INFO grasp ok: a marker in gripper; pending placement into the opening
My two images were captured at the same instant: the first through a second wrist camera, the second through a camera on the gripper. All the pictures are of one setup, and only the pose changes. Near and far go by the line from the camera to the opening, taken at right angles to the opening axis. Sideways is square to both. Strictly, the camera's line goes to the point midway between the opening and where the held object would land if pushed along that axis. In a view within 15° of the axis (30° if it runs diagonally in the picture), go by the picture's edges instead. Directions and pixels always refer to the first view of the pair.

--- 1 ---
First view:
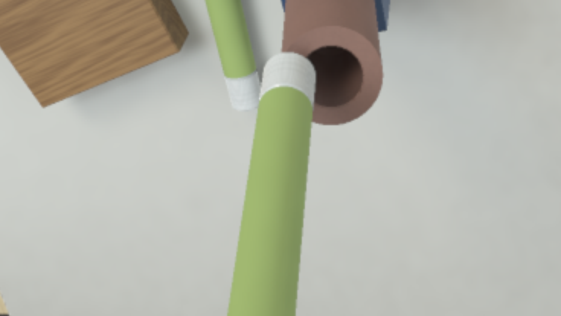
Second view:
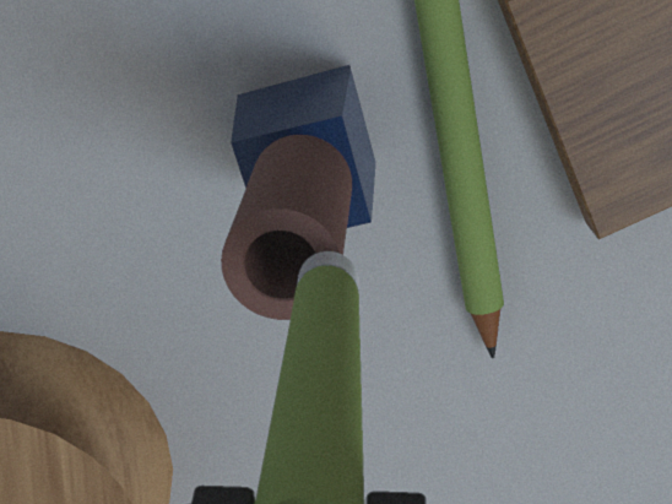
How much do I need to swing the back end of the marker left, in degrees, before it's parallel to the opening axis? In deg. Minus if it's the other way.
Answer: -2

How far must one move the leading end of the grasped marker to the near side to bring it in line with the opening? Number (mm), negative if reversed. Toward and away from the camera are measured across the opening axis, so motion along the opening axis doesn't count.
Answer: -1.8

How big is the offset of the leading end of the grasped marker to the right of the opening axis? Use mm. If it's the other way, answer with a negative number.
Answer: -9.4

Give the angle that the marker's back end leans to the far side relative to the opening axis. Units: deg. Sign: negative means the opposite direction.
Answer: 10
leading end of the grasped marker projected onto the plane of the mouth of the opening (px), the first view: [290, 68]

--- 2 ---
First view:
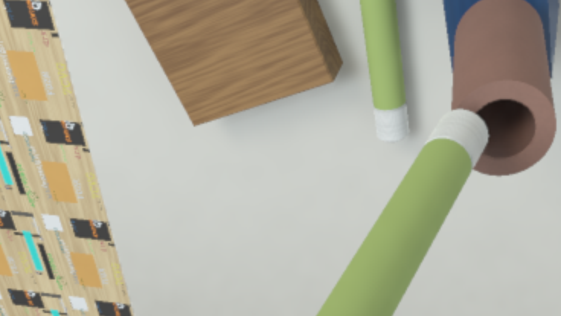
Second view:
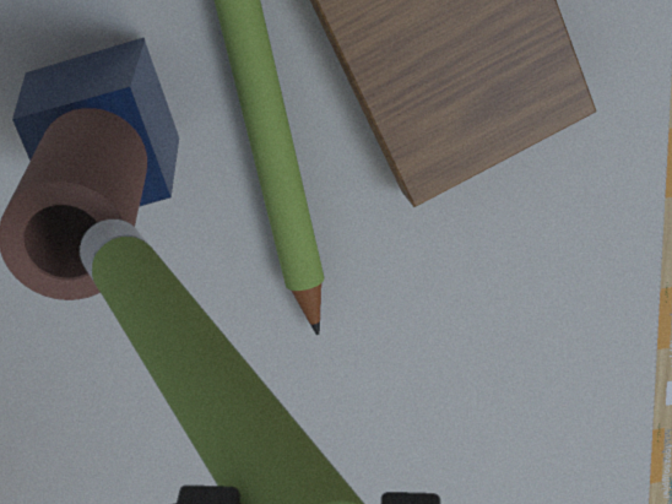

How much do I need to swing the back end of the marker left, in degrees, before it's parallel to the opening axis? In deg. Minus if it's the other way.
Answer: -17

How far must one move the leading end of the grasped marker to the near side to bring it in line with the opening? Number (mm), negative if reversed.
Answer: -1.9

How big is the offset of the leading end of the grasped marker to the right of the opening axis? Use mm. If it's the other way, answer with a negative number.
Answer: -8.5

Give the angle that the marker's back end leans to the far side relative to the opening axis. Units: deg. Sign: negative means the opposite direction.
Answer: 2
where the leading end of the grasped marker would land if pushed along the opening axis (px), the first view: [464, 124]

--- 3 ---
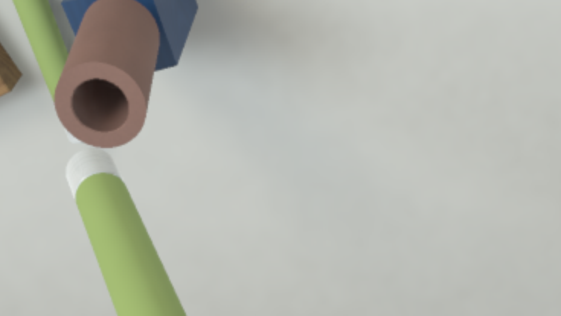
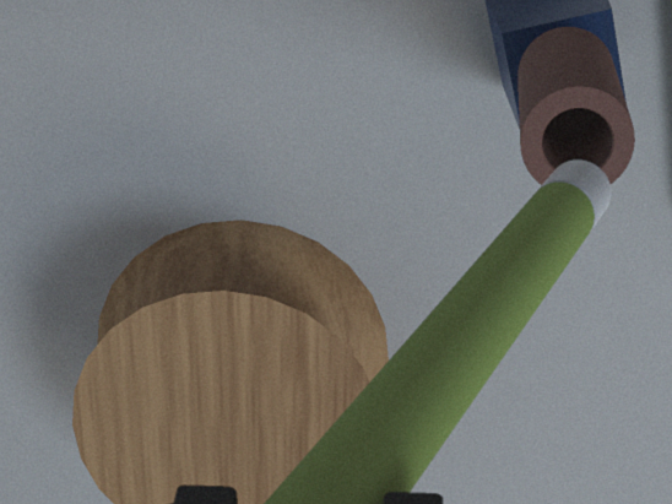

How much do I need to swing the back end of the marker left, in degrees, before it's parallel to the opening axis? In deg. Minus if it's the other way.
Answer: 17

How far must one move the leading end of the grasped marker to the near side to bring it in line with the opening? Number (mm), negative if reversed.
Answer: 1.0

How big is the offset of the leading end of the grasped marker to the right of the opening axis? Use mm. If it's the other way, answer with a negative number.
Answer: 1.7
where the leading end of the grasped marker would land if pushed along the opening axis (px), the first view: [106, 112]

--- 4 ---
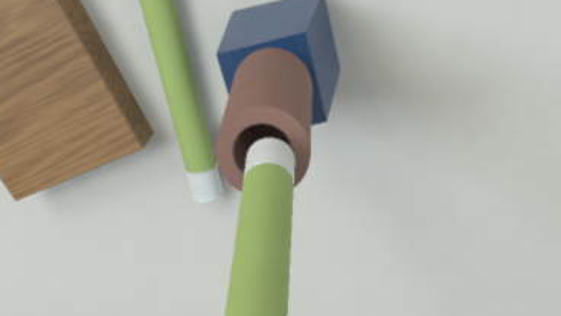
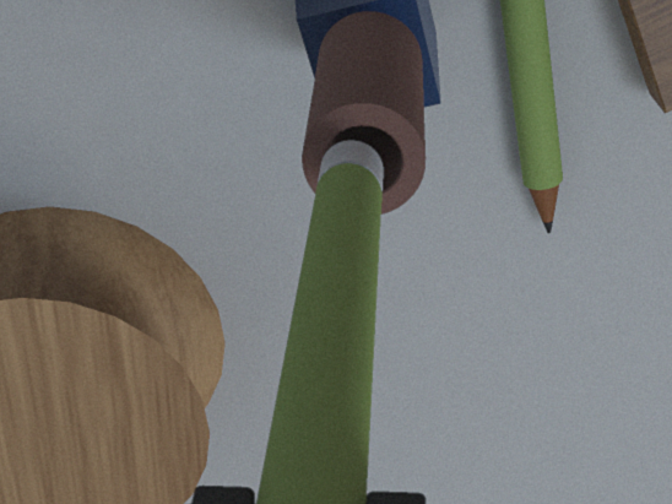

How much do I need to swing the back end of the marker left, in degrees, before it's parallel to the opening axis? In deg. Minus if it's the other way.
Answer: 1

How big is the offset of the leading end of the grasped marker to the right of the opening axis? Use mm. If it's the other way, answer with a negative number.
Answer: 2.1

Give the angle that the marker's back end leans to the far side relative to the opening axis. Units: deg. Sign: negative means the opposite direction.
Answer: 6
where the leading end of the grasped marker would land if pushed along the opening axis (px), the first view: [271, 153]

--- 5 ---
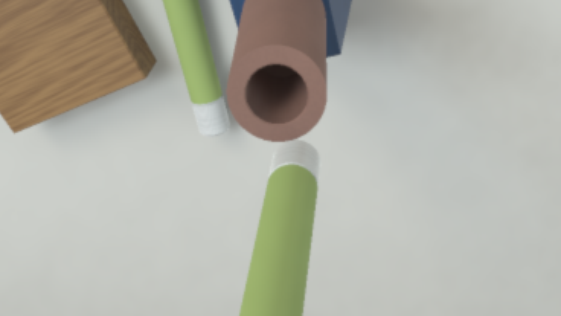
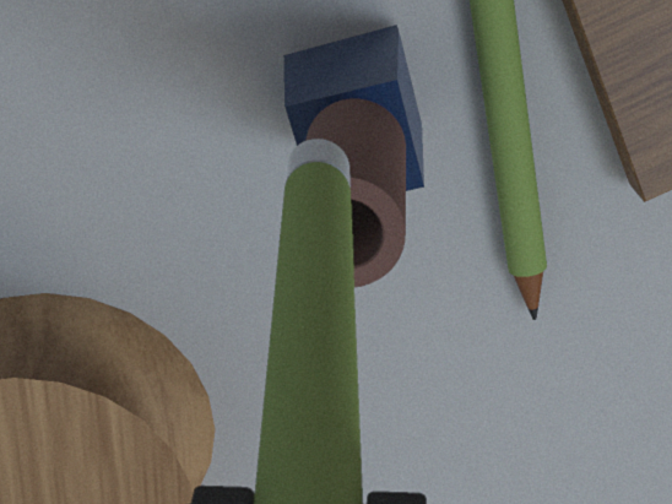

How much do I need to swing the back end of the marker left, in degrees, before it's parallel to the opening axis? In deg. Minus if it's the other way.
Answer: -3

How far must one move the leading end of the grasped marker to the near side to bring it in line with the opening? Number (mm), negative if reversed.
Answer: 14.5

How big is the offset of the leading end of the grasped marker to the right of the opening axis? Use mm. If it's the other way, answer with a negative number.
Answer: 5.8

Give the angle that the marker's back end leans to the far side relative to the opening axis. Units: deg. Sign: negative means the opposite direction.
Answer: 0
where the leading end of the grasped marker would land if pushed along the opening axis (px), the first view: [297, 154]

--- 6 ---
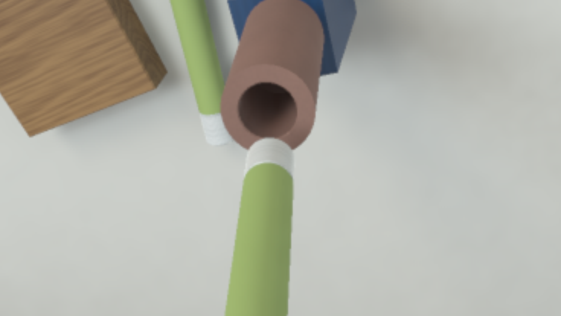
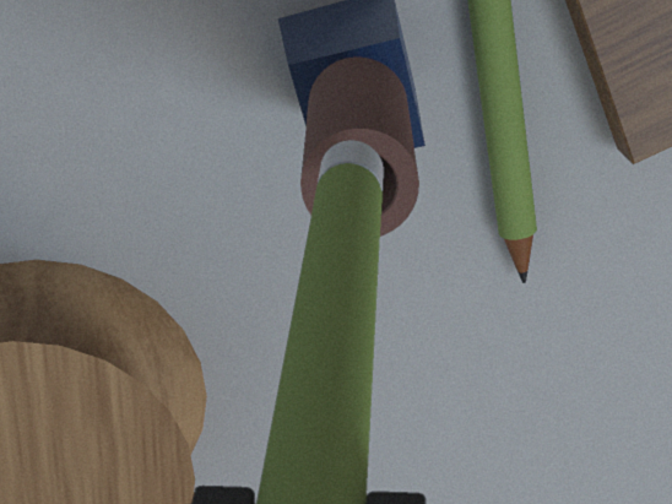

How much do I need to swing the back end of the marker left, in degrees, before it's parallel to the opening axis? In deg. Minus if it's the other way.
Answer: 3

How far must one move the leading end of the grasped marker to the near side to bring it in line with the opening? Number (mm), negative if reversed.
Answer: 6.9

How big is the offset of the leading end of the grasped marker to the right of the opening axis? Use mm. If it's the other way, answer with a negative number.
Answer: 3.0
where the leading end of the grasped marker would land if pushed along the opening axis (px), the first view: [274, 139]
